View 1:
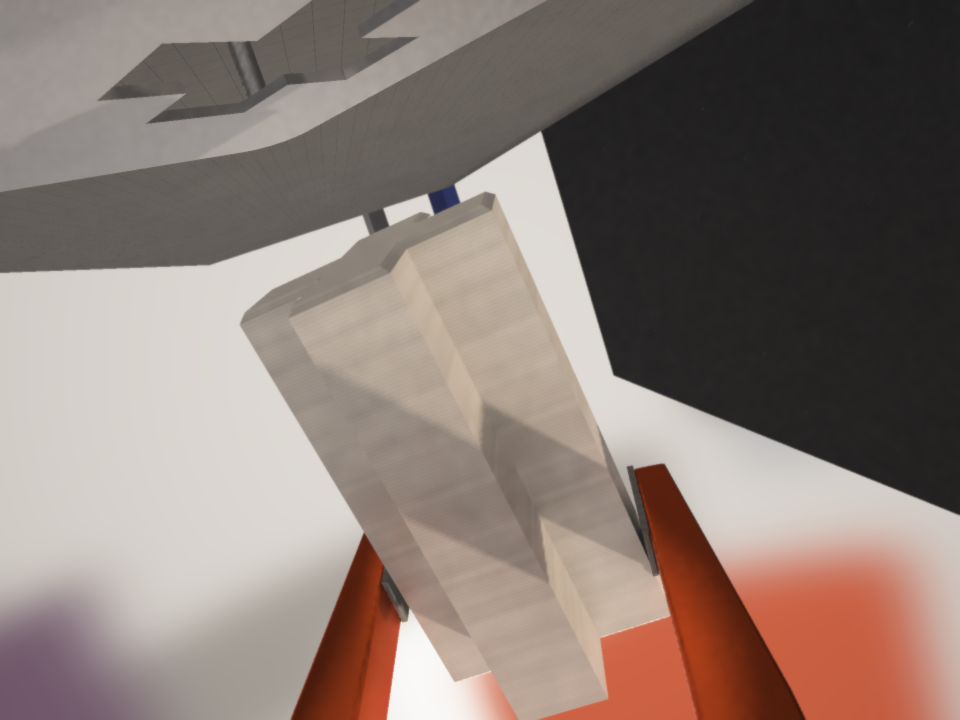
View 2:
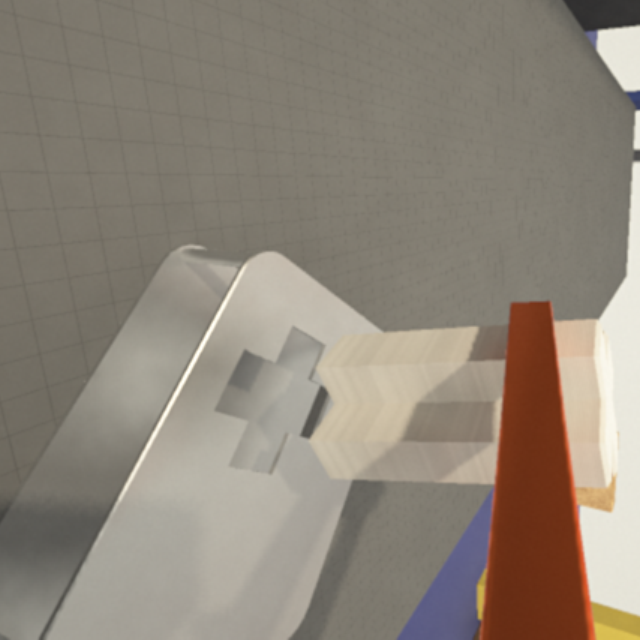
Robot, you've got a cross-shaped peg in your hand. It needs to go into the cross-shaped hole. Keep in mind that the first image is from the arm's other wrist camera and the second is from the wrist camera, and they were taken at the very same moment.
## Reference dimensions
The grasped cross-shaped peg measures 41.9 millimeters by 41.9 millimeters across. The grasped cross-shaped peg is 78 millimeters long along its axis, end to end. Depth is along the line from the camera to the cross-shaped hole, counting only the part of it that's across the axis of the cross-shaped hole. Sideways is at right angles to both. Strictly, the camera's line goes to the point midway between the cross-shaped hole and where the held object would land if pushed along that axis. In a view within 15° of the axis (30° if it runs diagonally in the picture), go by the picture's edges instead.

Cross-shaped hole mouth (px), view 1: (274, 65)
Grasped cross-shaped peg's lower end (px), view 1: (367, 250)
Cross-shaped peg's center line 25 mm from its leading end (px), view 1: (437, 386)
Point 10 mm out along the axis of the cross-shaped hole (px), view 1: (298, 133)
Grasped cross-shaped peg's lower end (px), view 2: (352, 404)
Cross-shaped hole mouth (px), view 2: (282, 399)
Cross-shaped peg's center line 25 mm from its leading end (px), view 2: (426, 403)
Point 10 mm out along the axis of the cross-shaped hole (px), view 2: (306, 403)
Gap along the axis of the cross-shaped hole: 29.5 mm
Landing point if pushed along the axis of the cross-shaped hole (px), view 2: (279, 389)
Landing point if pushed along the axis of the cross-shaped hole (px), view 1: (298, 57)
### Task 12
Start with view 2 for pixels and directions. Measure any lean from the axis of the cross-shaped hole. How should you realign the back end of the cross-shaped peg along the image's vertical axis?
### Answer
Tilt it down
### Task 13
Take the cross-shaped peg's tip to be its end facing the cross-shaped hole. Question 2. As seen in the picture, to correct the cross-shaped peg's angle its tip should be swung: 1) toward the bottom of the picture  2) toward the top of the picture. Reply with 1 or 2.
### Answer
2
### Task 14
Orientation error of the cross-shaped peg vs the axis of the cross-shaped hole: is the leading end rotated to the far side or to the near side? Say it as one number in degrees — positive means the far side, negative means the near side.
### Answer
-1
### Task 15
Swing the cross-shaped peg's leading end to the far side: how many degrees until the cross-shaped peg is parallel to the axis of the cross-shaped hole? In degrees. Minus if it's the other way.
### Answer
1
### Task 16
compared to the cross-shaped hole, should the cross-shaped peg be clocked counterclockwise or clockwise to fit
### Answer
counterclockwise
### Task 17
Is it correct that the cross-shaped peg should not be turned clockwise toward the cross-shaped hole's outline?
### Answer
Yes
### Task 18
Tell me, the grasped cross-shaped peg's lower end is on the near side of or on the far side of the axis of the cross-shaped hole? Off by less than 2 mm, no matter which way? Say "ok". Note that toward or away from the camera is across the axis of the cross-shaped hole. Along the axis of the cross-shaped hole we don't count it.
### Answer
Near side
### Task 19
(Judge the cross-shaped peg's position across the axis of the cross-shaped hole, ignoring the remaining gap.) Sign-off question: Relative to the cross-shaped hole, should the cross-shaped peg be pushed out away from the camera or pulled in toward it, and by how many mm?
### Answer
Out away from the camera, 2.6 mm
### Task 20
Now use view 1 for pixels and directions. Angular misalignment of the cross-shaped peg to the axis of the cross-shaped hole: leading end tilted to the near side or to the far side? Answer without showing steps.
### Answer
Near side
